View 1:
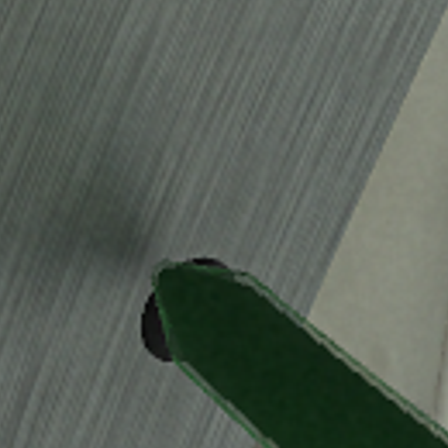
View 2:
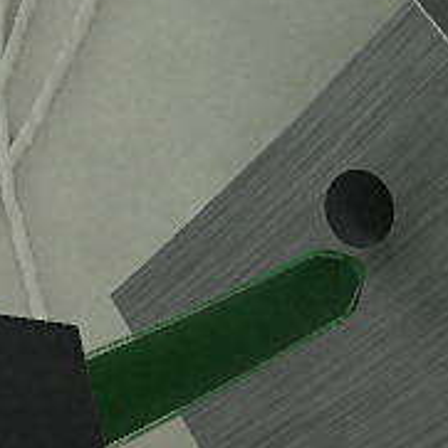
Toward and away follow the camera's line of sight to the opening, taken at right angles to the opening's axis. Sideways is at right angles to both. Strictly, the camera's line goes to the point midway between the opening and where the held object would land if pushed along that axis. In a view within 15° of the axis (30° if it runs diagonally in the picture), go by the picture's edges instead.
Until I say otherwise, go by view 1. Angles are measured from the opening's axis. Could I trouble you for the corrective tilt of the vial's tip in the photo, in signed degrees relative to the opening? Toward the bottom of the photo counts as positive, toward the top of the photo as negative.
+2°
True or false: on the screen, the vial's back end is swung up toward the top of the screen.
False
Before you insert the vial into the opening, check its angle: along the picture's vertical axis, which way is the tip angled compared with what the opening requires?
Up
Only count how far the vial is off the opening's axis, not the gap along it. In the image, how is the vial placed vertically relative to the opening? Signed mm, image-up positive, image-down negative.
+1 mm
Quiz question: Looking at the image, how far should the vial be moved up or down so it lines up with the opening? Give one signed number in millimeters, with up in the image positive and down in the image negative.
-1 mm
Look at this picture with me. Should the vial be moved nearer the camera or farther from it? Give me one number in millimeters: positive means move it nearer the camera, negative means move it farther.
-8 mm
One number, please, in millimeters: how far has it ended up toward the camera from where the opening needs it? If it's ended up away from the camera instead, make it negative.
+8 mm
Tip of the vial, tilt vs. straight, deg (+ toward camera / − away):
-2°
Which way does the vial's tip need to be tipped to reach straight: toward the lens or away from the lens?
Toward the lens, by 2°.
